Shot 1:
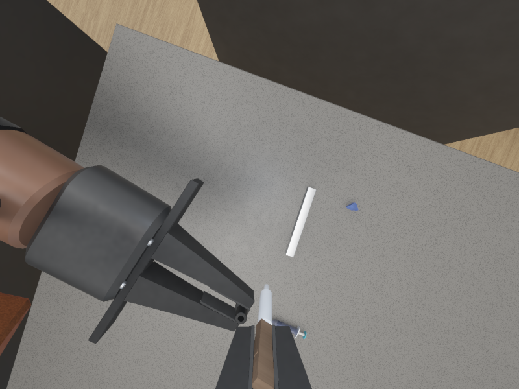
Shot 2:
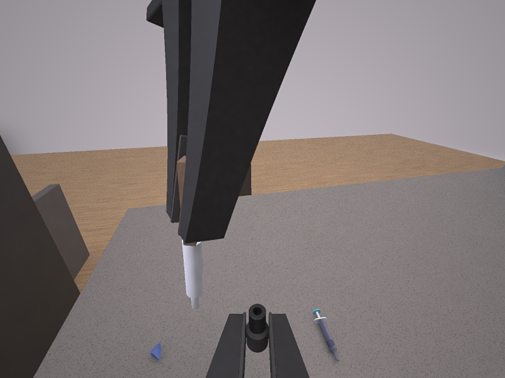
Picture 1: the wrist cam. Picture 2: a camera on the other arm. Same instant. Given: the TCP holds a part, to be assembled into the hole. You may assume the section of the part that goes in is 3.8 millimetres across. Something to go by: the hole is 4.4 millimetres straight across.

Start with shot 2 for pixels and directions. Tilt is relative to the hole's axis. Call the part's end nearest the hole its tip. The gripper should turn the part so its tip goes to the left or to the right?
So the tip goes to the right.

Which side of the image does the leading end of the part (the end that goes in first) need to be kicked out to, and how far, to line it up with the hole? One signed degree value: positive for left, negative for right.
-5°

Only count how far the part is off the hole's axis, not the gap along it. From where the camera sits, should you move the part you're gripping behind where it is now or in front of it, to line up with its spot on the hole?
In front

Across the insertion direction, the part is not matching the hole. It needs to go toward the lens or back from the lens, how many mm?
Toward the lens, 8.1 mm.

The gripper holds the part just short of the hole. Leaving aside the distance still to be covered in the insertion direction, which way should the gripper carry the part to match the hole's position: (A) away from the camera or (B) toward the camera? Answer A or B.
B

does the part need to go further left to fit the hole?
no

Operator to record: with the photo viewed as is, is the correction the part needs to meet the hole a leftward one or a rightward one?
Rightward
